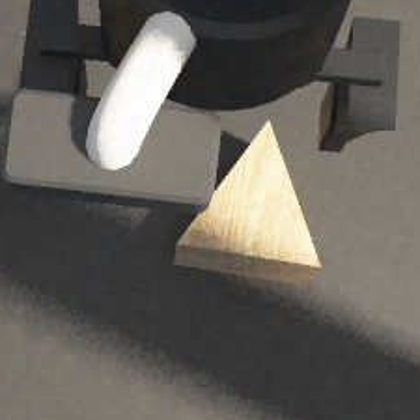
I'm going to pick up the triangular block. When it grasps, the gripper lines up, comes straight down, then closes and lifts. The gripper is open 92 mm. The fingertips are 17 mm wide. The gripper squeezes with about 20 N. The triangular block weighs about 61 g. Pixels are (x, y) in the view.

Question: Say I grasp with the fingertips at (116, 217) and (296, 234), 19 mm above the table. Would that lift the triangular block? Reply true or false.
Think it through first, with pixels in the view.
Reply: Way in: a finger hits the triangular block at (304, 221).
Answer: false
